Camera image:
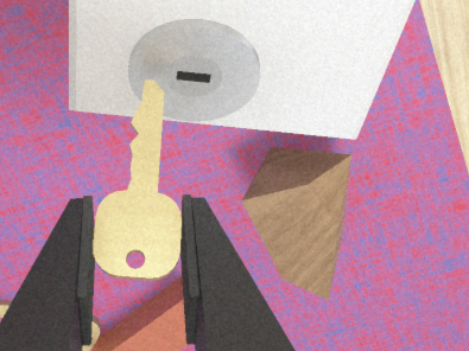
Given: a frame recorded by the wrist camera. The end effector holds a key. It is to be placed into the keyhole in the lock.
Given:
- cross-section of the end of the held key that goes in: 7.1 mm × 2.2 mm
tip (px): (149, 82)
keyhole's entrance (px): (193, 76)
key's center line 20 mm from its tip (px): (143, 165)
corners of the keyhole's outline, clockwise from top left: (177, 70), (211, 74), (209, 82), (176, 79)
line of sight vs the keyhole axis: 44°
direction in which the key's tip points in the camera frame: [0.08, -0.92, 0.39]
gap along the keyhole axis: 2 mm
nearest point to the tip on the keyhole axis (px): (193, 84)
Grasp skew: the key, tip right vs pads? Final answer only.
yes
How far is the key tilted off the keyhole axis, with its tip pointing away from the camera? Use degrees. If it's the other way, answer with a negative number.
-21
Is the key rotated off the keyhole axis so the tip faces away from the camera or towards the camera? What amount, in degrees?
21° towards
